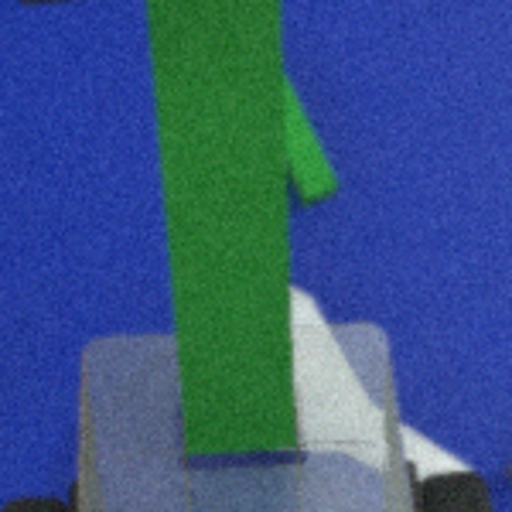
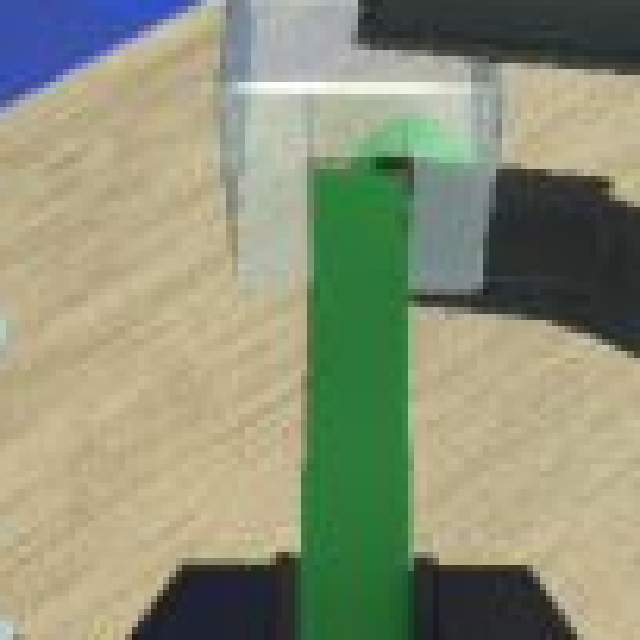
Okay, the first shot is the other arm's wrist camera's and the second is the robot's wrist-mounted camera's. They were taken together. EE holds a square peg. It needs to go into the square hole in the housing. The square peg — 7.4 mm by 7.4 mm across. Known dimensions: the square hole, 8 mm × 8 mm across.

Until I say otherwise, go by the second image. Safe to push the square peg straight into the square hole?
Yes. It's lined up and straight, so slide it straight in.

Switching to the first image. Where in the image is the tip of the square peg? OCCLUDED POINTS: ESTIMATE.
(239, 416)

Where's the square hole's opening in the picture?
(240, 424)

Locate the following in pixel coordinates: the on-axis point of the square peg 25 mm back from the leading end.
(218, 90)

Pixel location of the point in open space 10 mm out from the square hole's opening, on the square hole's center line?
(232, 306)

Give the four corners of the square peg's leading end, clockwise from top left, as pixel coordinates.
(184, 385), (290, 379), (296, 448), (186, 455)

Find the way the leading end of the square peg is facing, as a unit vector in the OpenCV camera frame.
[0.01, 0.69, 0.72]

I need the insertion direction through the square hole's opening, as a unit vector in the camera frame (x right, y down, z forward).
[0.01, 0.69, 0.72]

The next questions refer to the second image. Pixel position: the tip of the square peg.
(358, 206)

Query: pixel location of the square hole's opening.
(358, 199)

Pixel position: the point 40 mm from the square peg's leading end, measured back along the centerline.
(354, 631)

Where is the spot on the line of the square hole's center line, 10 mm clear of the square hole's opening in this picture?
(357, 290)

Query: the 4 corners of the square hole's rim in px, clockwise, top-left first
(309, 161), (409, 161), (405, 236), (311, 235)

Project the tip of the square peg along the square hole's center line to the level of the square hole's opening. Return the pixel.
(358, 199)

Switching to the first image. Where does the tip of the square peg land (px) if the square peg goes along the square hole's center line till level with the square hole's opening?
(240, 424)
